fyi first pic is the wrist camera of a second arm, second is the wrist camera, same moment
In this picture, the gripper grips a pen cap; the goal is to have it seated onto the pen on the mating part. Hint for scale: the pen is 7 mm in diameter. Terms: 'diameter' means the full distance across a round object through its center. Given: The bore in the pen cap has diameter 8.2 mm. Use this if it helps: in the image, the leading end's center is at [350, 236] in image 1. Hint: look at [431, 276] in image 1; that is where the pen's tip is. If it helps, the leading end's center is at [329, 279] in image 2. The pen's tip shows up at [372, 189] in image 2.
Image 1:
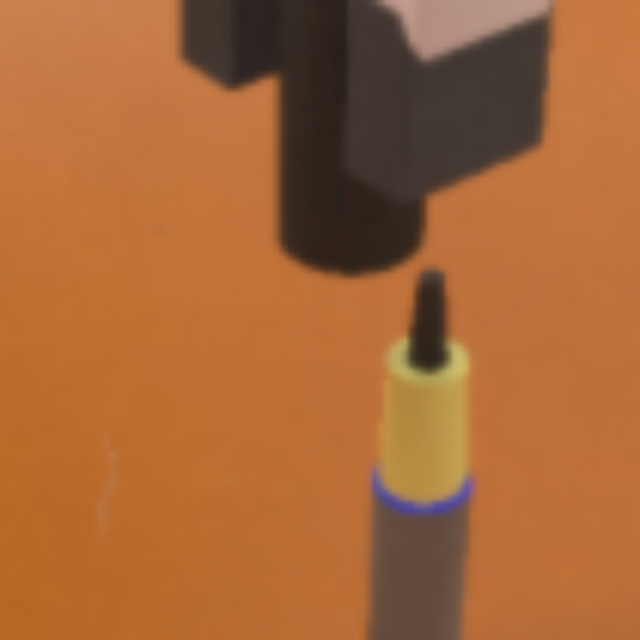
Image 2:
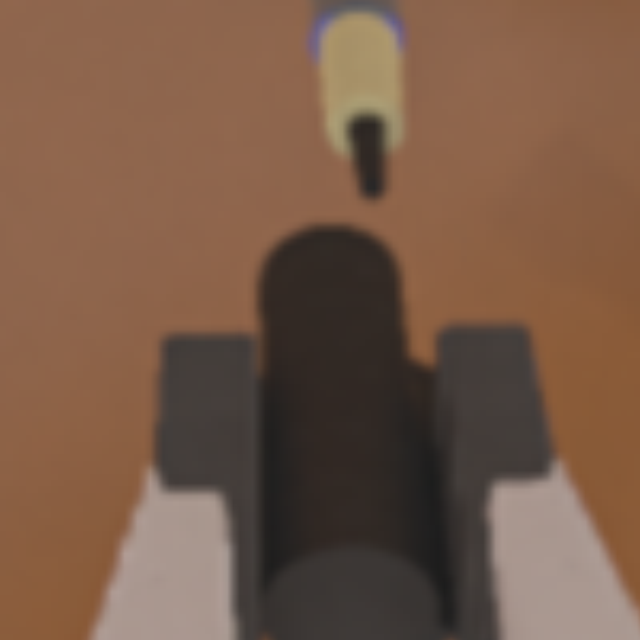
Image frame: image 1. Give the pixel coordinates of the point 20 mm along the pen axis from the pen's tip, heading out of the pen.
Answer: [442, 46]
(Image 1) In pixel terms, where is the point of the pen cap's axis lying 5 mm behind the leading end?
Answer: [351, 179]
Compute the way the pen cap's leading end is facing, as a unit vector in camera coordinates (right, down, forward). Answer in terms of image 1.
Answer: [-0.04, 0.85, 0.52]
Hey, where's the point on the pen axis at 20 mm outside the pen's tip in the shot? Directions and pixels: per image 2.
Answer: [390, 377]
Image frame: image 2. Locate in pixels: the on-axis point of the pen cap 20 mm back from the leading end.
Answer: [341, 483]
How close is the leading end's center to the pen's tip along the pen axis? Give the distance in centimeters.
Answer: 0.40 cm
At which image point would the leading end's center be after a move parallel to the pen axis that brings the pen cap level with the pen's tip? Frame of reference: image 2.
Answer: [327, 244]
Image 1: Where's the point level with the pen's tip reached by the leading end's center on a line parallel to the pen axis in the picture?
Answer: [349, 279]
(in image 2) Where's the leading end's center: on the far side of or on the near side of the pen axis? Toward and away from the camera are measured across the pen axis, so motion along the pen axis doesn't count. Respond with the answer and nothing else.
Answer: far side
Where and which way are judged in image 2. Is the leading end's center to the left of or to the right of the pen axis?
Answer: left
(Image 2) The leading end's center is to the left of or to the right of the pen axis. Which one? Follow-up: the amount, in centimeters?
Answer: 0.38 cm left
